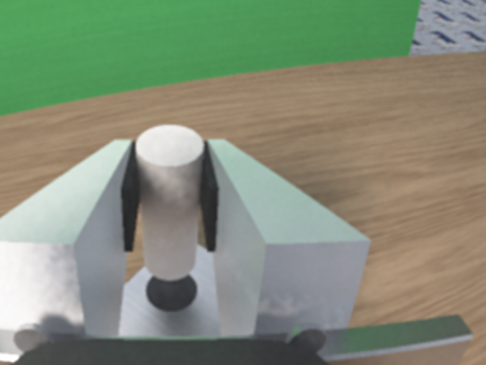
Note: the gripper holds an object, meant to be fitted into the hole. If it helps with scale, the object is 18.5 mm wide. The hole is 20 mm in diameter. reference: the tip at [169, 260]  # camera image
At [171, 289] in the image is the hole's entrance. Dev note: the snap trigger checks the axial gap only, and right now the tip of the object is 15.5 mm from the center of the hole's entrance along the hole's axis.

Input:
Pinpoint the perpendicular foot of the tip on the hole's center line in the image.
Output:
[169, 265]

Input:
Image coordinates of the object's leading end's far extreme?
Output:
[168, 242]

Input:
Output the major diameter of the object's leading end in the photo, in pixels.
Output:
46 px

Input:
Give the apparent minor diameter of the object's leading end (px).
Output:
37 px

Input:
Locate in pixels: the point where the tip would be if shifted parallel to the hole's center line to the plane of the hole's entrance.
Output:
[171, 284]

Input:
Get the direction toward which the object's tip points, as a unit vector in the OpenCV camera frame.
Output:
[0.02, 0.74, 0.67]

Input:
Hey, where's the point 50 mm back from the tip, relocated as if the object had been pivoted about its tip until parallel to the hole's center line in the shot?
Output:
[162, 150]

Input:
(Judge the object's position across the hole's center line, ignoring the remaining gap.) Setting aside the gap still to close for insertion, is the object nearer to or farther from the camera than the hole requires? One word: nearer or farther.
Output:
farther

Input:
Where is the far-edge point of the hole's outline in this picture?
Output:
[170, 268]

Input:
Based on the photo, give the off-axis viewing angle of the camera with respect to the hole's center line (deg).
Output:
34 degrees

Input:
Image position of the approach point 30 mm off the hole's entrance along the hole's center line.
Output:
[167, 239]

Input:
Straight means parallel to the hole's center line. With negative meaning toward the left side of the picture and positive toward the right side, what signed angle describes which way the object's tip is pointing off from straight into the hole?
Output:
-2°

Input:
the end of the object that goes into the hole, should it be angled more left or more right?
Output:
right
